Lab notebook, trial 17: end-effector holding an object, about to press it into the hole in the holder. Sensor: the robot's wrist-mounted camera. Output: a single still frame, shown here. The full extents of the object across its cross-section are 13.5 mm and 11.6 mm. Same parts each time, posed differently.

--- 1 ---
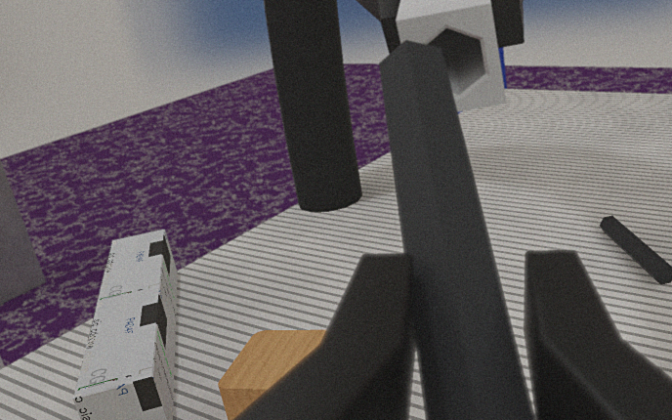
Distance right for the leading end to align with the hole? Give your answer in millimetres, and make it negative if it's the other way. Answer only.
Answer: +7.2

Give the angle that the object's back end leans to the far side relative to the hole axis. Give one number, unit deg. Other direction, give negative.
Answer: +14

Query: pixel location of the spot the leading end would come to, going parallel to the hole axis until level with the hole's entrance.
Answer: [415, 58]

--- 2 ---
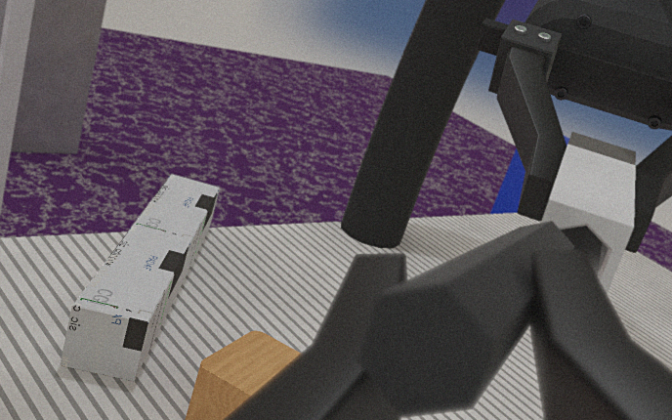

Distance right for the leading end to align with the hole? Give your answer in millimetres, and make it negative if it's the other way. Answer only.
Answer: +6.9

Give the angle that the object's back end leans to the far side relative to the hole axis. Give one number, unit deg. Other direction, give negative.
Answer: -17

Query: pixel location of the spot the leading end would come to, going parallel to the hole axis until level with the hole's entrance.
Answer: [545, 238]

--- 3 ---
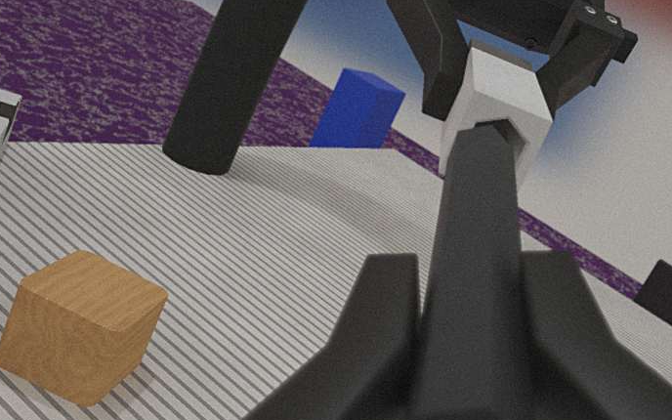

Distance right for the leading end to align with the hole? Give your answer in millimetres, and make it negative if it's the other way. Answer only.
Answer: +3.2

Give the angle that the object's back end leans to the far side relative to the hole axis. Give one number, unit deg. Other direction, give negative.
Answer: -1

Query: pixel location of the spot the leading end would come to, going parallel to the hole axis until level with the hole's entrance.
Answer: [478, 135]

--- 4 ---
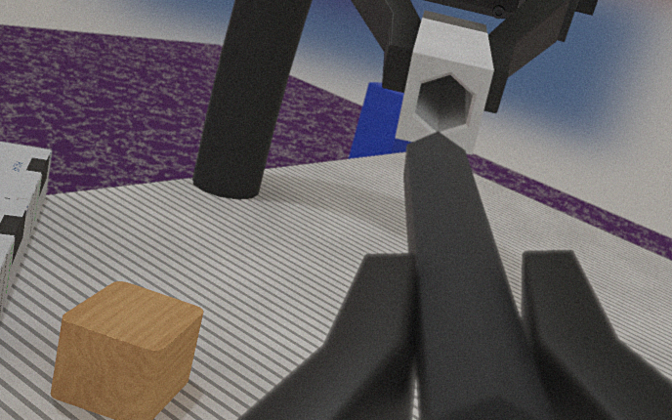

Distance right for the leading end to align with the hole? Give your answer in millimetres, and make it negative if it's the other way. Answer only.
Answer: +1.0

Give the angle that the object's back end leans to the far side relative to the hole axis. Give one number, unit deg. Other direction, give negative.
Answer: -3

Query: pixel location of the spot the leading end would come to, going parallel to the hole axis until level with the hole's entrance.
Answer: [437, 128]

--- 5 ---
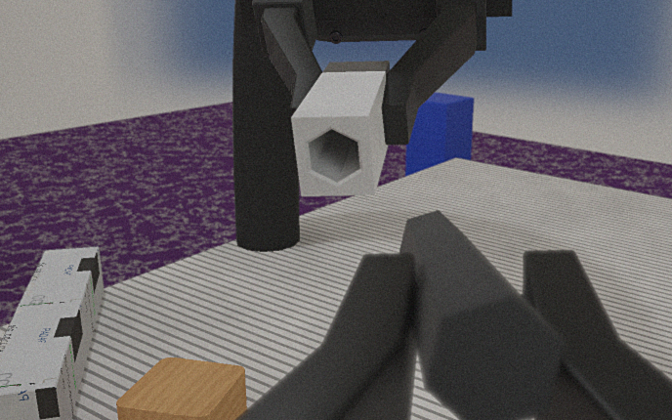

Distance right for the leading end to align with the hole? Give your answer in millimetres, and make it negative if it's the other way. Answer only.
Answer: -25.1

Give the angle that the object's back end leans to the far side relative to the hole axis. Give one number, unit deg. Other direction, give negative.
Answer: -21

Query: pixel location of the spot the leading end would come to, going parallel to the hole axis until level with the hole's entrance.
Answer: [435, 184]

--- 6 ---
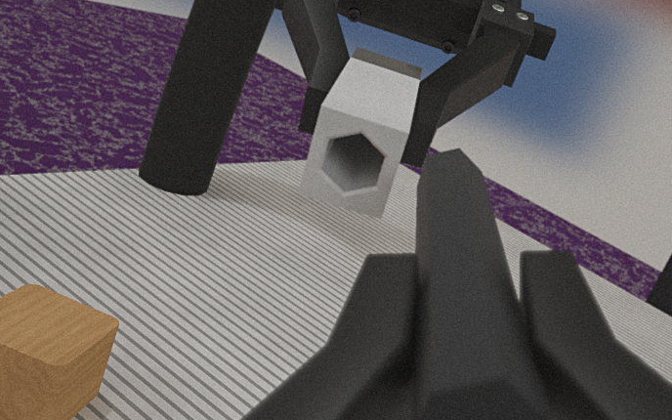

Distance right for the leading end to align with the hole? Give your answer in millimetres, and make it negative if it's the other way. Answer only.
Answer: -19.8

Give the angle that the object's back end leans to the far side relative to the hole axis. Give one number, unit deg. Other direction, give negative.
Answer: -6

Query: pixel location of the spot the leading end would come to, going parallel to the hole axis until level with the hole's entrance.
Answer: [449, 173]

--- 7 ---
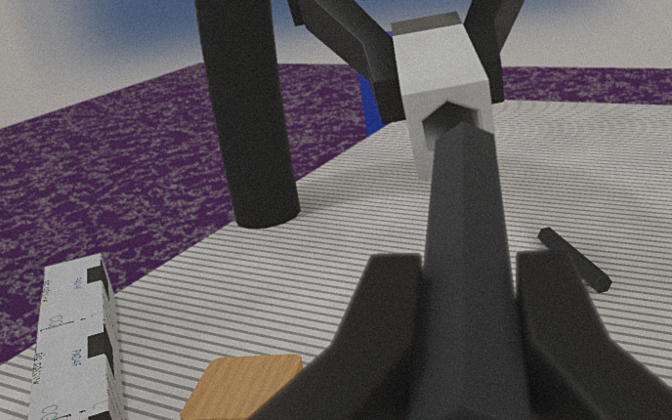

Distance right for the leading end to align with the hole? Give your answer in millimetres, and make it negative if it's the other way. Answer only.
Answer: -1.6

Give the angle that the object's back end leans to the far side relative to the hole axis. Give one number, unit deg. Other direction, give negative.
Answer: -7

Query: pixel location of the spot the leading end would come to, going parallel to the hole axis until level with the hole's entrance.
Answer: [459, 130]

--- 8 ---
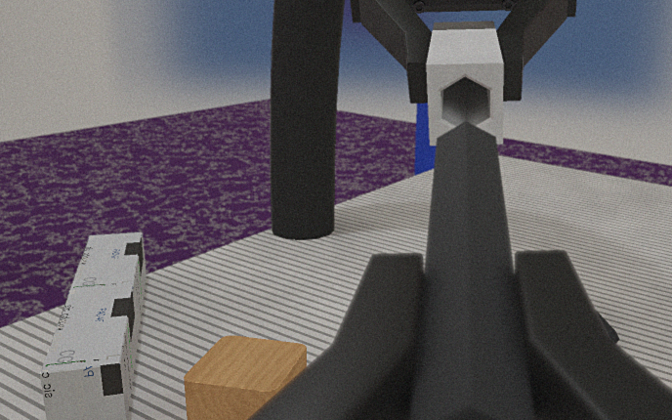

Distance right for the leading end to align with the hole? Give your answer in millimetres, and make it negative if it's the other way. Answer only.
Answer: 0.0

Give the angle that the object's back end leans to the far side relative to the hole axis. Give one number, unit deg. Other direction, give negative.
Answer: 0

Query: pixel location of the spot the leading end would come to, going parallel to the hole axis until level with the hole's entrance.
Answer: [465, 105]
